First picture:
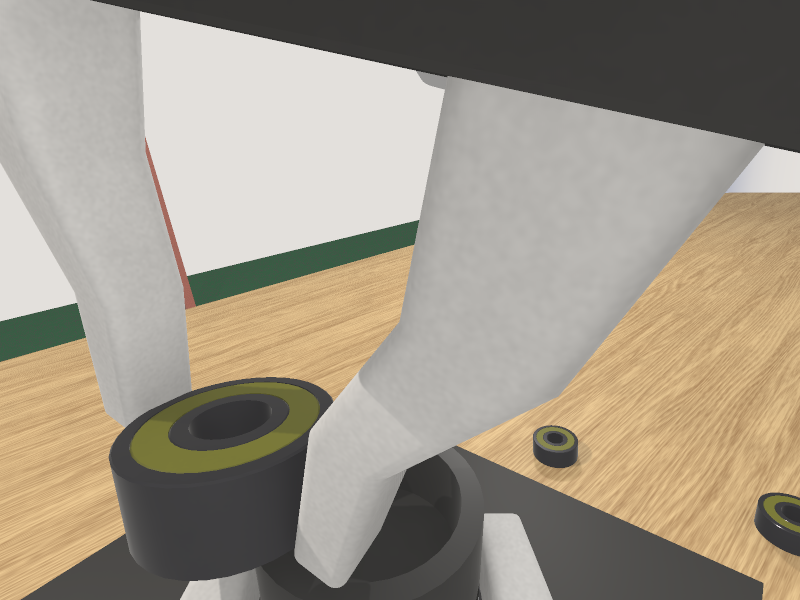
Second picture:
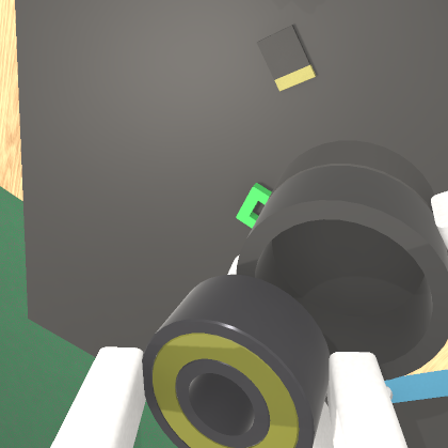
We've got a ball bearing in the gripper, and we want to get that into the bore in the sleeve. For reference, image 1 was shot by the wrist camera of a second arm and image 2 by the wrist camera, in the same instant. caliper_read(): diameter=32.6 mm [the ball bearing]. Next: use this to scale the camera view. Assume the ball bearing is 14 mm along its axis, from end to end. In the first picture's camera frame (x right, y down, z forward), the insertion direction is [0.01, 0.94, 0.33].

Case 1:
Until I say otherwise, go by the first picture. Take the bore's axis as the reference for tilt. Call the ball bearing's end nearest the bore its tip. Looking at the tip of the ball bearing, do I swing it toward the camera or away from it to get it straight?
Away
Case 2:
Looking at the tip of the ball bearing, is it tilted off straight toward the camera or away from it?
Toward
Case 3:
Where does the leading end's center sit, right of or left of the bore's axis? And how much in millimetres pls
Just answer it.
Left, 21 mm
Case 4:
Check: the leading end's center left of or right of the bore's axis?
Left
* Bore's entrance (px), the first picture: [368, 493]
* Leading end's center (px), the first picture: [242, 494]
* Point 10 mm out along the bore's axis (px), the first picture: [366, 446]
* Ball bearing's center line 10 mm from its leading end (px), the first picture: [235, 440]
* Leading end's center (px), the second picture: [250, 348]
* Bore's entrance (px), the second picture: [338, 297]
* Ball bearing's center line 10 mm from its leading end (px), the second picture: [229, 386]
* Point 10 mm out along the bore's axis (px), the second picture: [331, 337]
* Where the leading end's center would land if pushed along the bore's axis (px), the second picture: [255, 333]
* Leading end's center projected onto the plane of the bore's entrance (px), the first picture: [246, 512]
